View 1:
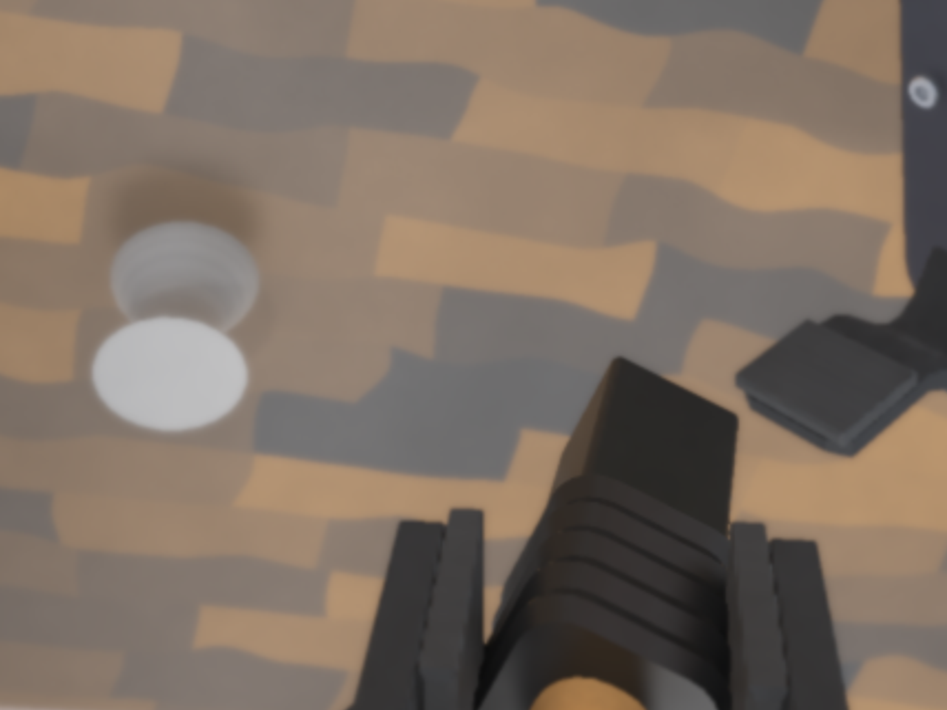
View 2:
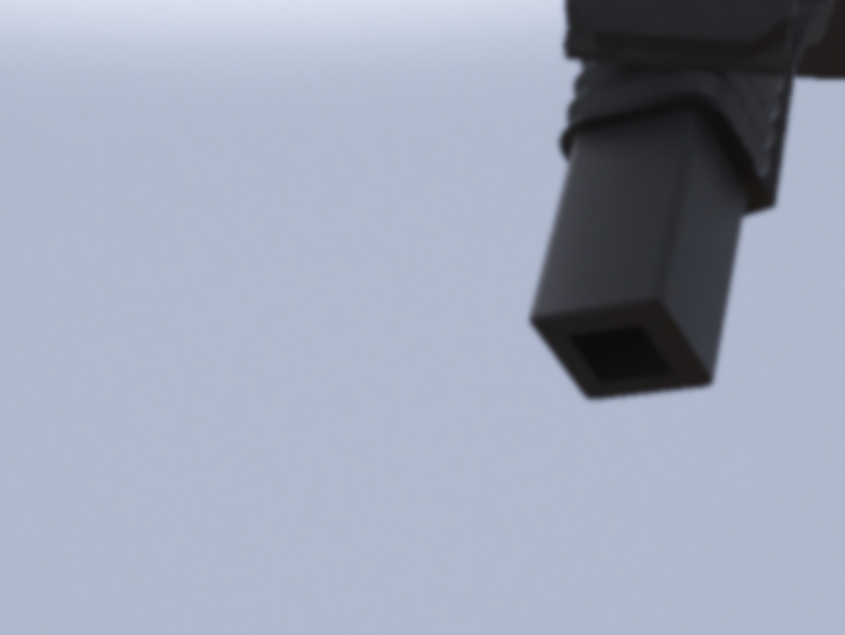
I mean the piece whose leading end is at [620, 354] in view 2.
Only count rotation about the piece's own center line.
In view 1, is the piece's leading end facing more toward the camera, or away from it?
away
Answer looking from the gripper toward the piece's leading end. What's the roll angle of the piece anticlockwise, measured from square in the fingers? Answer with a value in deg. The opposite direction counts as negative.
-24
